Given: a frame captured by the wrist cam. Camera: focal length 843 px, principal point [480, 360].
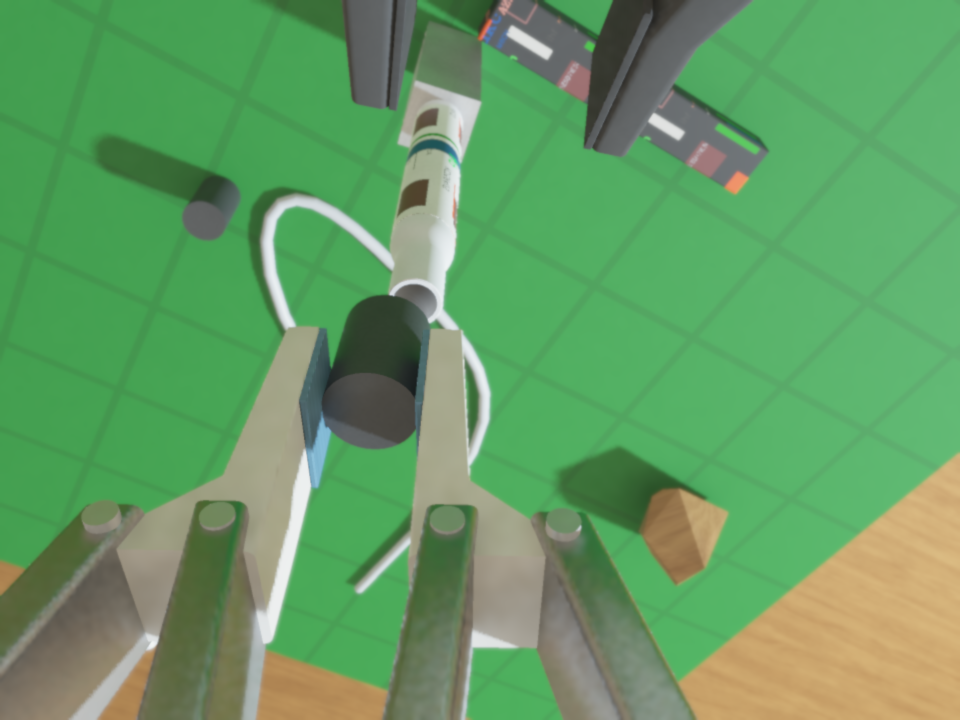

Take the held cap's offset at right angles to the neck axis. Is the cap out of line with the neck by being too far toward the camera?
No
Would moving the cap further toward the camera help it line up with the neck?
Yes
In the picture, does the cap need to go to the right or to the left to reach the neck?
It needs to go to the right.
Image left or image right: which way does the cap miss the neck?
Image left
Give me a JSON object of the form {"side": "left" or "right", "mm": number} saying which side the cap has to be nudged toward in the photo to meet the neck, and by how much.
{"side": "right", "mm": 4.5}
